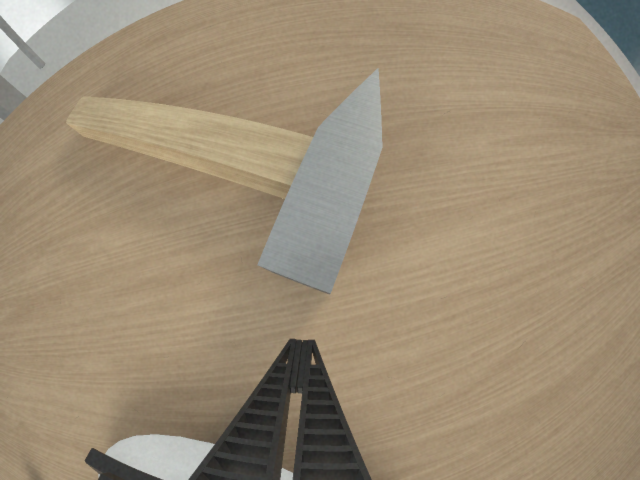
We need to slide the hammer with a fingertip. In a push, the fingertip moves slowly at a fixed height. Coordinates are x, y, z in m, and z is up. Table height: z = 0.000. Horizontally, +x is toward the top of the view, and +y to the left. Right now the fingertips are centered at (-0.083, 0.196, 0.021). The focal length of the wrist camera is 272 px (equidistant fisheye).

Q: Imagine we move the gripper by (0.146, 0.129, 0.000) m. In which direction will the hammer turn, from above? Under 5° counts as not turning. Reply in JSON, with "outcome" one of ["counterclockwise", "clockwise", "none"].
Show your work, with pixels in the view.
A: The push goes from (302, 342) to (128, 102).
In the view, it goes mostly up.
The center of mass is at (309, 177). Projected to the push's height, it's at (308, 171).
The push's line passes left of the center of mass.
Pushing up, left of the center of mass, turns it clockwise.
Answer: {"outcome": "clockwise"}

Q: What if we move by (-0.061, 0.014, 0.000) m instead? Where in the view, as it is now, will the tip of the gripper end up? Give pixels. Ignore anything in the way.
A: (274, 460)

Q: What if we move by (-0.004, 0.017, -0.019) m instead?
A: (272, 342)

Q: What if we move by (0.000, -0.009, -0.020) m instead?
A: (324, 336)

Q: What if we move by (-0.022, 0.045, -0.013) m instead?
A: (217, 376)

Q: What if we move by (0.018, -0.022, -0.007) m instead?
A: (352, 301)
